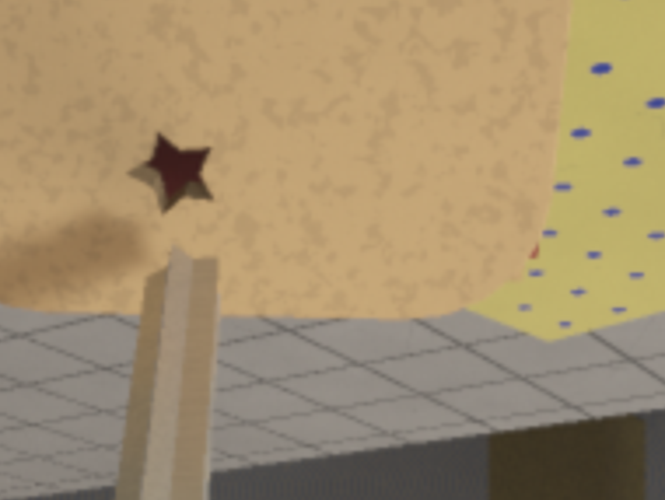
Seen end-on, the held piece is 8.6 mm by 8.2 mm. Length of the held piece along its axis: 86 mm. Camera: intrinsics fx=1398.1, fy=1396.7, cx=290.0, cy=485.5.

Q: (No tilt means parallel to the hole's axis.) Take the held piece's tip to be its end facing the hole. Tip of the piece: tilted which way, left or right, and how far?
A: 5° to the left

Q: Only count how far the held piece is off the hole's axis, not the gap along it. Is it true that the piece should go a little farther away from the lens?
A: No

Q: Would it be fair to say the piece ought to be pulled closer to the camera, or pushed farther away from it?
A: pulled

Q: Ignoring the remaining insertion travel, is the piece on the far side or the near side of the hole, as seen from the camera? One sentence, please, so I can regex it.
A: It is on the far side.

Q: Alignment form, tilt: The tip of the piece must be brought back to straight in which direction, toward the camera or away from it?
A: The tip must be brought back 3° away from the camera.

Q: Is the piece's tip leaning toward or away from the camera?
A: It's leaning toward the camera.

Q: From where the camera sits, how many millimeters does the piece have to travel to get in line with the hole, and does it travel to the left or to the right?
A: 4.6 mm, to the left

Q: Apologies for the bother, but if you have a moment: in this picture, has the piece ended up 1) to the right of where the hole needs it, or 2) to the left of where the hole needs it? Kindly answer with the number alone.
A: 1

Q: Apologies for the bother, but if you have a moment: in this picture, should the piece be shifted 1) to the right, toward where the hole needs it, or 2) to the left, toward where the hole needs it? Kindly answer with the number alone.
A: 2
